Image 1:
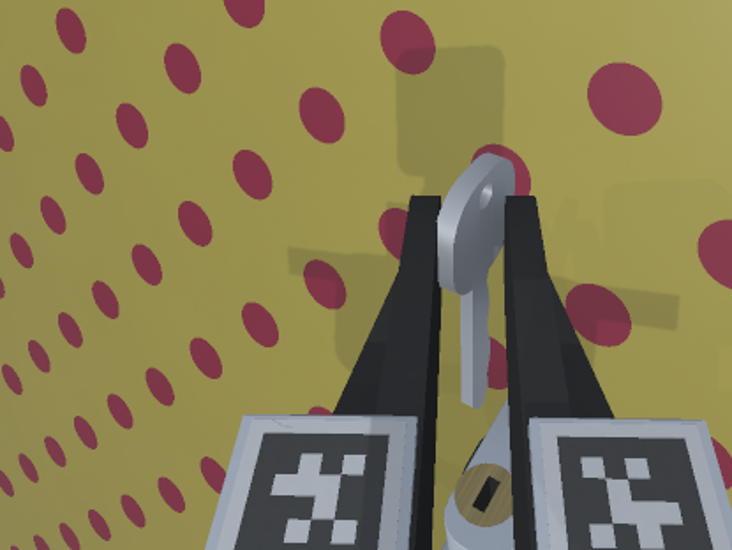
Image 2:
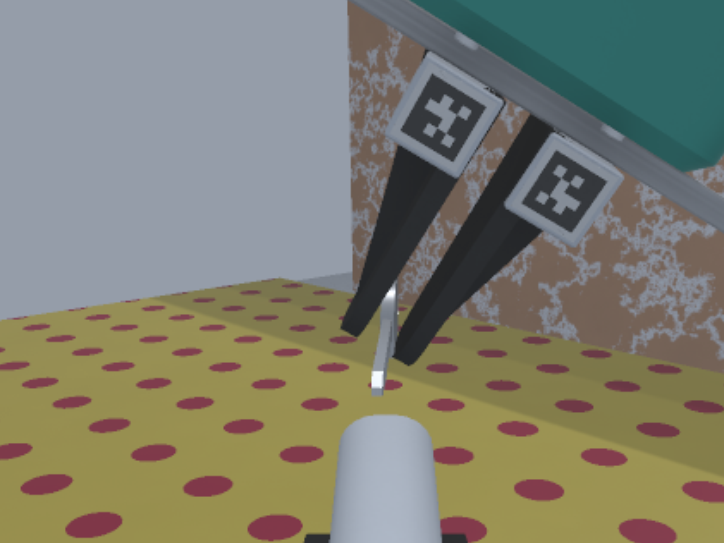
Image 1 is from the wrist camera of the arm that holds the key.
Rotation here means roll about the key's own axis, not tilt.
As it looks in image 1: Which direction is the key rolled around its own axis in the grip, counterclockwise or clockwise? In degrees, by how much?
Clockwise, 29.5°

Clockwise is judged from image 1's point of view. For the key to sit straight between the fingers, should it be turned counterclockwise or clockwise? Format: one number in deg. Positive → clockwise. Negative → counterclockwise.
-29.5

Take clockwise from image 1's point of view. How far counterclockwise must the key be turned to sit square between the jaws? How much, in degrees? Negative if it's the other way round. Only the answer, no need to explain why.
29.5

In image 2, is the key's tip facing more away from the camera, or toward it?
Toward
